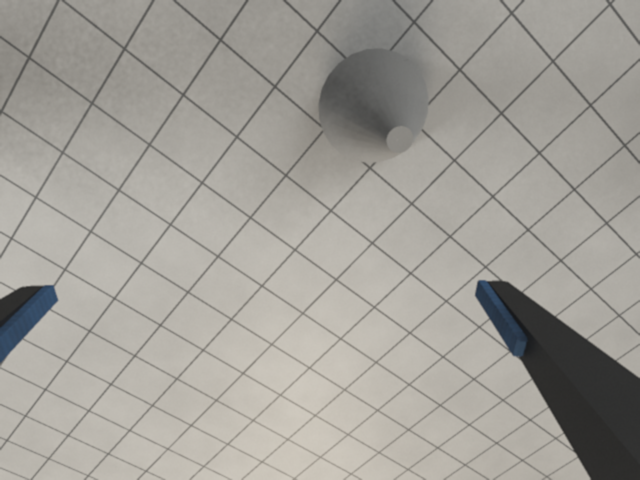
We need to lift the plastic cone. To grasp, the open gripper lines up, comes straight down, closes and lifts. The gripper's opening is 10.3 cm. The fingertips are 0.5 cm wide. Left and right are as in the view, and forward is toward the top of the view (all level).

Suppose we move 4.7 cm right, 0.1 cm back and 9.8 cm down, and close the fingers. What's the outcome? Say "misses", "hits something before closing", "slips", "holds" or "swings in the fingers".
misses
